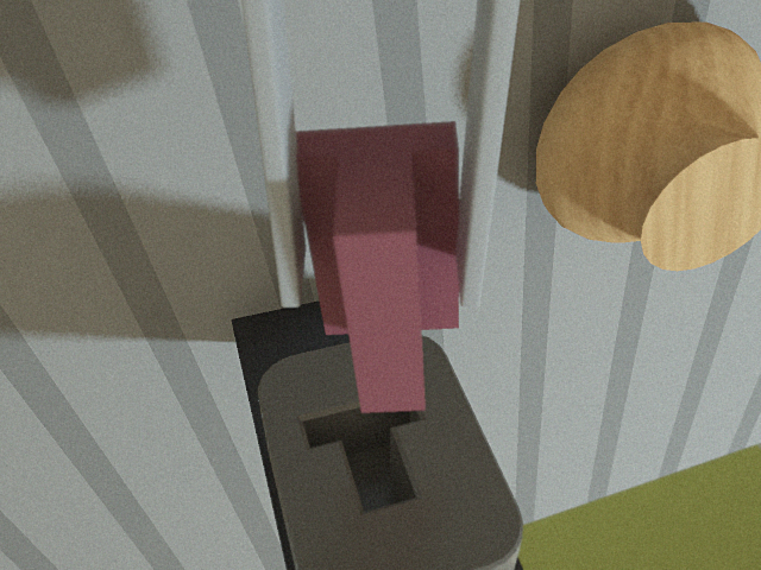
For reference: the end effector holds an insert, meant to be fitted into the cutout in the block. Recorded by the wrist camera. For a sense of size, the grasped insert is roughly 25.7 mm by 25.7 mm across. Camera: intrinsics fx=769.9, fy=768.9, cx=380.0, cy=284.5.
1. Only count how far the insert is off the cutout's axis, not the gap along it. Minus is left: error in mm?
3.9 mm
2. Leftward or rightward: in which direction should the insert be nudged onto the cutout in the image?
Leftward
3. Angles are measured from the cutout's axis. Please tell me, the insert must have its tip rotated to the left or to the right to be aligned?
To the left.
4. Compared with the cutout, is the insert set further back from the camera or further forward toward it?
Further forward
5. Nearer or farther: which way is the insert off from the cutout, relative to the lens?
Nearer
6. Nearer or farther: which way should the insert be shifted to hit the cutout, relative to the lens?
Farther
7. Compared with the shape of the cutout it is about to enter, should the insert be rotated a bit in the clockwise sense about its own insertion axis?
No
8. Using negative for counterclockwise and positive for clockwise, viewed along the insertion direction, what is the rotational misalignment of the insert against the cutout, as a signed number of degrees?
+17°
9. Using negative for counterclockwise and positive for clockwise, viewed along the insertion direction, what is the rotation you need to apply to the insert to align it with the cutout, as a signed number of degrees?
-17°
